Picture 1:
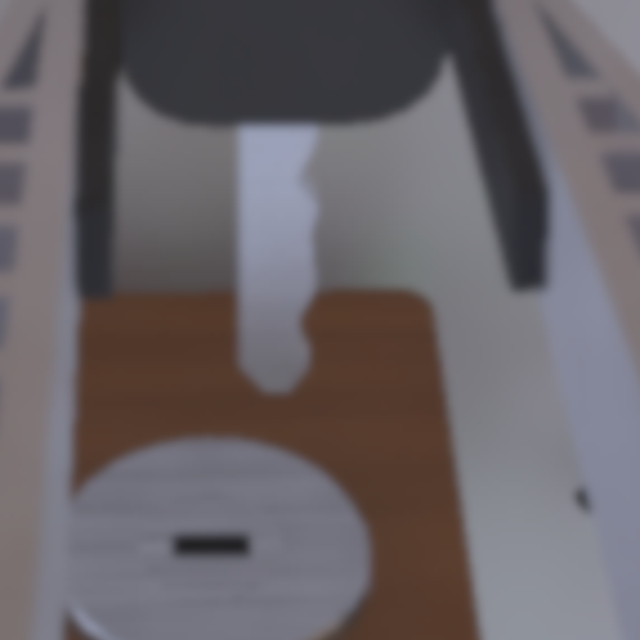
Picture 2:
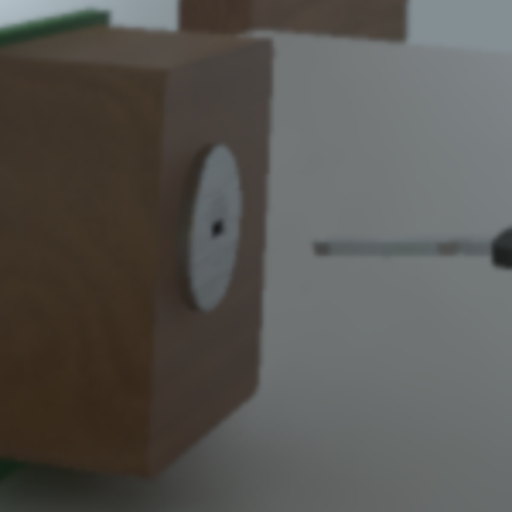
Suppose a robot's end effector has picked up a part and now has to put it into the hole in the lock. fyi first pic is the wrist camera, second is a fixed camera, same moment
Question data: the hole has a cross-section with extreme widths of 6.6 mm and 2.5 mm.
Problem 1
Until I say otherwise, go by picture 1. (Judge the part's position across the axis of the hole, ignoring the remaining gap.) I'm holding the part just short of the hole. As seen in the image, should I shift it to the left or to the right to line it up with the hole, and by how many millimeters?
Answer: To the left, 5.5 mm
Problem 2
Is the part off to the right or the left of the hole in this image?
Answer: The right
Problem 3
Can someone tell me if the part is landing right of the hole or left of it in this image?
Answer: It's landing right of it.
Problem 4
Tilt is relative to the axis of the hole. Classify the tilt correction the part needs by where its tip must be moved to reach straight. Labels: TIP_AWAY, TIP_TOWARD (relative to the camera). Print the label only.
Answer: TIP_TOWARD
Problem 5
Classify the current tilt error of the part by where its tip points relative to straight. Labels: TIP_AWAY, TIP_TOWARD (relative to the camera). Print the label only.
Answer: TIP_AWAY
